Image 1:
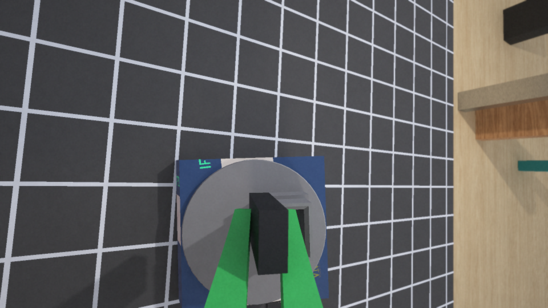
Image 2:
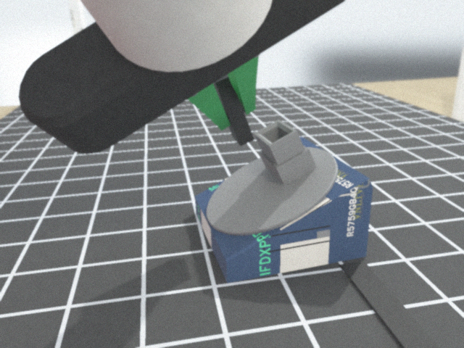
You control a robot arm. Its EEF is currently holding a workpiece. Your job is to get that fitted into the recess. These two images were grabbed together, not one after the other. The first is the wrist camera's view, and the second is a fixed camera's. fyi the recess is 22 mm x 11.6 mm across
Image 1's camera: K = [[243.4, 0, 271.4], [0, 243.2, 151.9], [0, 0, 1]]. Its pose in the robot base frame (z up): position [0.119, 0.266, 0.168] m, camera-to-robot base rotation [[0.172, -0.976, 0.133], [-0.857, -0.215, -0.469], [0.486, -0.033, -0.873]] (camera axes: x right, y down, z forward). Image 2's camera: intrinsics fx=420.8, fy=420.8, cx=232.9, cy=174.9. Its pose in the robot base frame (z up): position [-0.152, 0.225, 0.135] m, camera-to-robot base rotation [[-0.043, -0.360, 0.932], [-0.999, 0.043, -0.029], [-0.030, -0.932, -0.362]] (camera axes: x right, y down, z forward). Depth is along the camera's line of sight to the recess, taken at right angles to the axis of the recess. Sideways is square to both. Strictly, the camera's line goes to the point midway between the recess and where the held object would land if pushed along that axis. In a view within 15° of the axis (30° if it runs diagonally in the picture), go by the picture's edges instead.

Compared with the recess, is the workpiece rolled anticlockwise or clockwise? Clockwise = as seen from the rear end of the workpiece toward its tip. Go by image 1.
clockwise
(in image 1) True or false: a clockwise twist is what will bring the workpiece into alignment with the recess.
False
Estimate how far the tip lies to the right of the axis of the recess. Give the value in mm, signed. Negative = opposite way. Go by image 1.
-12
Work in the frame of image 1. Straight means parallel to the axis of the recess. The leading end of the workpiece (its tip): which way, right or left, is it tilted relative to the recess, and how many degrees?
Left, 3.9°
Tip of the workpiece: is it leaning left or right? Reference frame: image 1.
Left.
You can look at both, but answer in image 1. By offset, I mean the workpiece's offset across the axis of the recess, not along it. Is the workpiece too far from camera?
No
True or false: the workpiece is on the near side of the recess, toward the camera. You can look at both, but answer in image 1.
True
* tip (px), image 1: [258, 213]
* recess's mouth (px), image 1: [294, 232]
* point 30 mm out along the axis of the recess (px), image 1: [308, 256]
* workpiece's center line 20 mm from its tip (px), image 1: [264, 224]
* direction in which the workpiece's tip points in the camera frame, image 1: [-0.16, 0.03, 0.99]
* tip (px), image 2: [243, 138]
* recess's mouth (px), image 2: [274, 132]
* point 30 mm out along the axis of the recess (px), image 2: [255, 88]
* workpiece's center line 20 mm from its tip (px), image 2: [232, 110]
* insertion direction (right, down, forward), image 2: [0.42, 0.80, 0.43]
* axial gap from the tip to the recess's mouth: 2 mm
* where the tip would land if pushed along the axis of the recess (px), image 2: [244, 141]
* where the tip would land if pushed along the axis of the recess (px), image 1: [258, 212]
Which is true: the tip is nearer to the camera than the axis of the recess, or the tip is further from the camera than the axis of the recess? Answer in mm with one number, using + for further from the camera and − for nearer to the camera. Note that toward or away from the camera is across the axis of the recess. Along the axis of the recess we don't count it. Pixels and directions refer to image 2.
8
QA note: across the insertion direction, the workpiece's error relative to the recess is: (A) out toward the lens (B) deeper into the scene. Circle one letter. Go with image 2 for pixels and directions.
B
